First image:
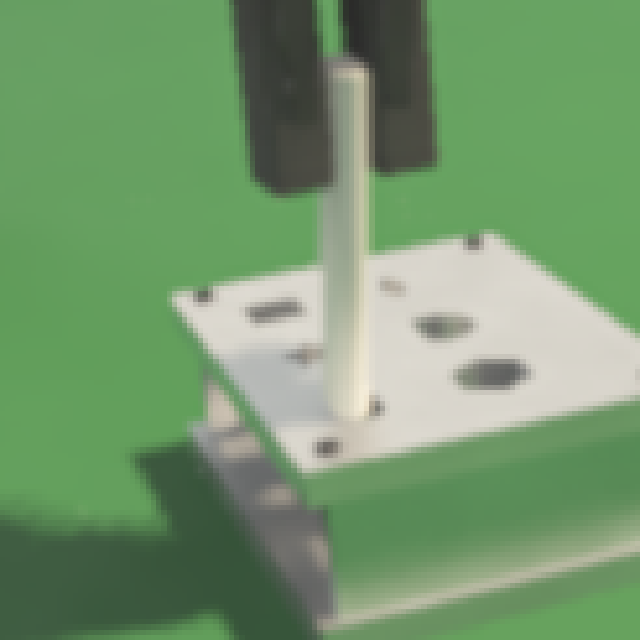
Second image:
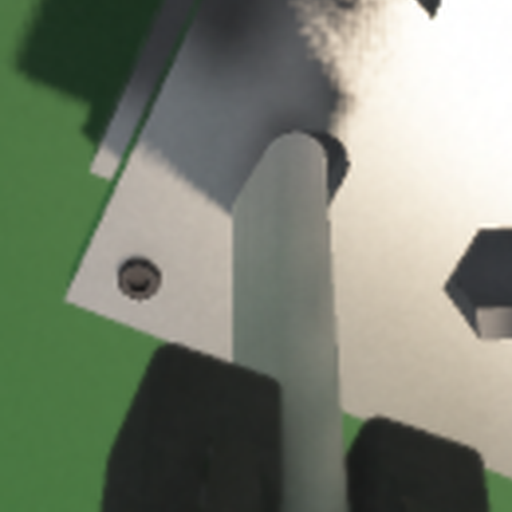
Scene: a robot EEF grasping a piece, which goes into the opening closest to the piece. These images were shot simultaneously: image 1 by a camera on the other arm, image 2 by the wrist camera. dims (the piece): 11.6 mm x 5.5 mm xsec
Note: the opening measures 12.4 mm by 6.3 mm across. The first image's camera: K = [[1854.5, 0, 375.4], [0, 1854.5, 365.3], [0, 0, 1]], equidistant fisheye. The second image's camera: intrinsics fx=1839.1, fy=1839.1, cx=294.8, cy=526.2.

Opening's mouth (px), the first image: (358, 403)
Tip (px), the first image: (345, 402)
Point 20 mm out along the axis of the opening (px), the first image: (346, 285)
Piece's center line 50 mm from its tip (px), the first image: (342, 98)
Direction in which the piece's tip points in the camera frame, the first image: [0.00, 0.90, 0.43]
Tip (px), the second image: (278, 184)
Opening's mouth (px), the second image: (300, 190)
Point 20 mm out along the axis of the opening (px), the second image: (301, 302)
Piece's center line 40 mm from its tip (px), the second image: (287, 478)
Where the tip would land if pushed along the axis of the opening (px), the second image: (278, 181)
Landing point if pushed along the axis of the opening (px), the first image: (345, 406)
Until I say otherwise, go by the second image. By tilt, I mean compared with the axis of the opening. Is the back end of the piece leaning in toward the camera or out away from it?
away
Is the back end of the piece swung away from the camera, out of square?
Yes
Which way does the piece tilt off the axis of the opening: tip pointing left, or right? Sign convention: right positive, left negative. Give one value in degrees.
-1
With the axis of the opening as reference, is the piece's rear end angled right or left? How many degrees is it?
Right, 1°
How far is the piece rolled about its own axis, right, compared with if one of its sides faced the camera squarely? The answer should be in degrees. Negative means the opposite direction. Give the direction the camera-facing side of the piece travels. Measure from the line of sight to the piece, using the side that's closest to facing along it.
30
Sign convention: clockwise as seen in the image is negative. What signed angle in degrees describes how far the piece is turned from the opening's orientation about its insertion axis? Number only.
-3
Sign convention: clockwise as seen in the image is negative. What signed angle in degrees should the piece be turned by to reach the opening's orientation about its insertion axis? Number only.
3
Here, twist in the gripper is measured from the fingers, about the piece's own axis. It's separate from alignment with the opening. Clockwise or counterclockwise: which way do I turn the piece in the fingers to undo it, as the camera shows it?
counterclockwise
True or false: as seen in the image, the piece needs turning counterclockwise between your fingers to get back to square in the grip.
True
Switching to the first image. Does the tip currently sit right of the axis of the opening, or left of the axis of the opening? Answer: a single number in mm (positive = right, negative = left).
-2
